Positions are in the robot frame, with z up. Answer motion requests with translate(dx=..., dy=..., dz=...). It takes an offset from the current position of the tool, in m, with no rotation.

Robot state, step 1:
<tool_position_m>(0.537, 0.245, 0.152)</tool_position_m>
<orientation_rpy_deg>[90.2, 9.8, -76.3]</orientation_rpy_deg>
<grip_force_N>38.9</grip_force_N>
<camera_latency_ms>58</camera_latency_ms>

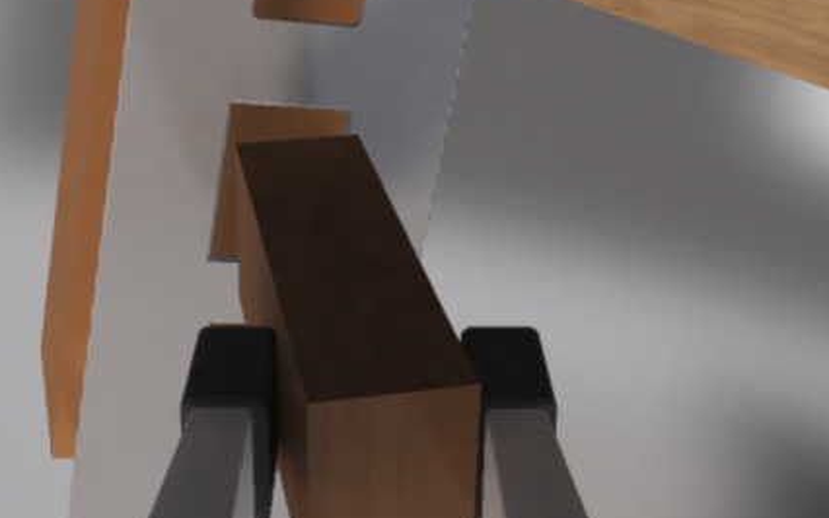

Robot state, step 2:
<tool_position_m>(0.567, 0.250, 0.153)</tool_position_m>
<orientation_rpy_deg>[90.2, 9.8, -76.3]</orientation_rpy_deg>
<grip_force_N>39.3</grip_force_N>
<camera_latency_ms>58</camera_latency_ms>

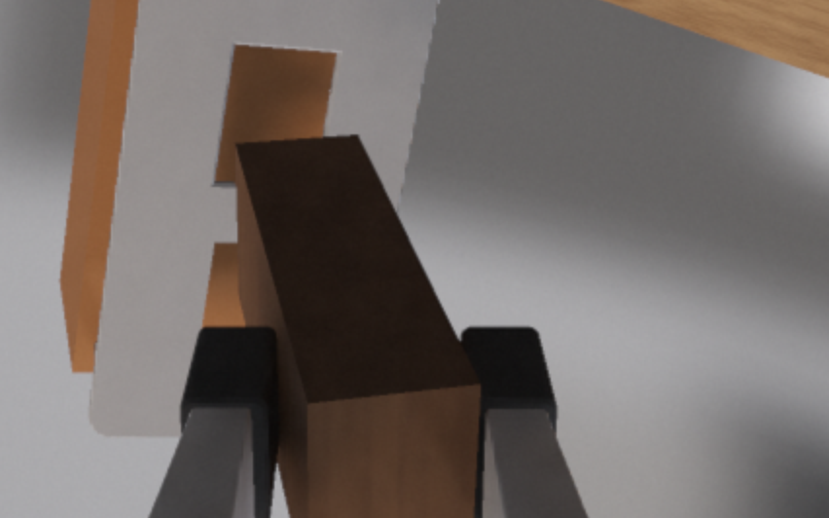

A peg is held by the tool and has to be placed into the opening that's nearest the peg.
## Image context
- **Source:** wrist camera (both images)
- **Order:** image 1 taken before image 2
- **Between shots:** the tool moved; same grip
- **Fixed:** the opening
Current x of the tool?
0.567 m

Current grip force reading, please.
39.3 N

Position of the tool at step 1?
(0.537, 0.245, 0.152)
